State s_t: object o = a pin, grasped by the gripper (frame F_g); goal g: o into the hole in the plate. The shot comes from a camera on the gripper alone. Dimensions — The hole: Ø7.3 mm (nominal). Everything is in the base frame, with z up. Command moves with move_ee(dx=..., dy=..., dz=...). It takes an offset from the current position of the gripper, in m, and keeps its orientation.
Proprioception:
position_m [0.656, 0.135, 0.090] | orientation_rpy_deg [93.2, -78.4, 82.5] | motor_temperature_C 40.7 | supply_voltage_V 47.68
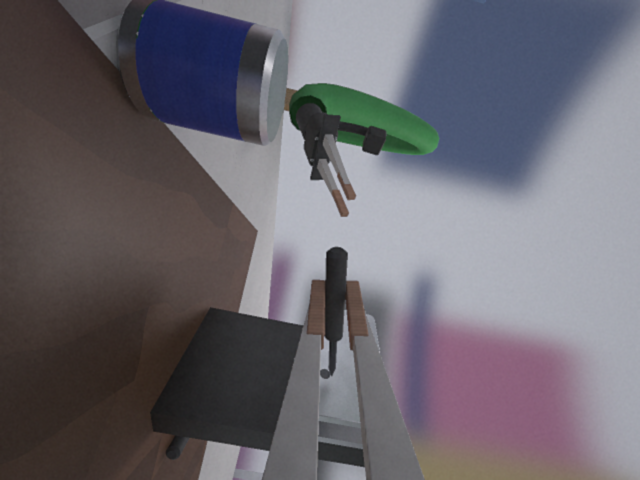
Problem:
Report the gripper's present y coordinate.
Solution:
0.135 m
